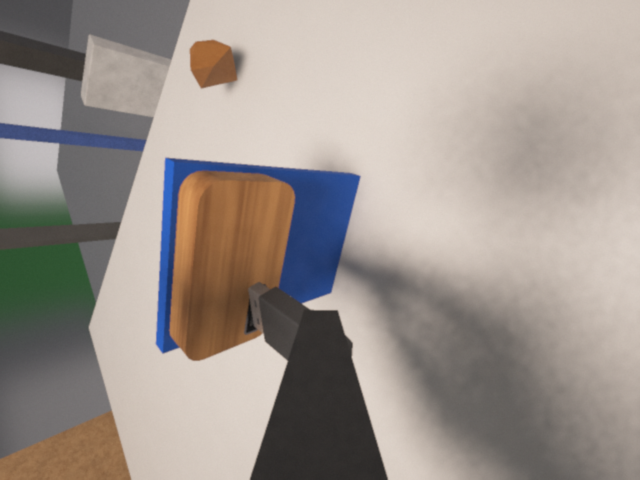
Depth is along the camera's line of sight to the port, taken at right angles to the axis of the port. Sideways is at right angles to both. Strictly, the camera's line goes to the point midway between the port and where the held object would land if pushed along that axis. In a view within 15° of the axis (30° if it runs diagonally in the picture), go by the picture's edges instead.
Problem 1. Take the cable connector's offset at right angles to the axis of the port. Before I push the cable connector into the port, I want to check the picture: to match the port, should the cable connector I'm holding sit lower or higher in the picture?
lower
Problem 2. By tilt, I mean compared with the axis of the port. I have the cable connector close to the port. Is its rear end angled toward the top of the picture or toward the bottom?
Top
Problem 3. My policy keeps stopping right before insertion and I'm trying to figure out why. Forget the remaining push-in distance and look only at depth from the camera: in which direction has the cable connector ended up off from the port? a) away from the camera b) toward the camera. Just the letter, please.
b
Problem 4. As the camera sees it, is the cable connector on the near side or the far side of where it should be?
the near side
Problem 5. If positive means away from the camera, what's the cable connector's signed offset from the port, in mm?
-5.1 mm
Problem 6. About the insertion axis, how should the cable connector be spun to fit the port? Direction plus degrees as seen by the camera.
CW 16.8°
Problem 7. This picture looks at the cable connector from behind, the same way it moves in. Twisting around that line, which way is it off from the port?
Counterclockwise.
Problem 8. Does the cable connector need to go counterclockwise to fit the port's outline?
No
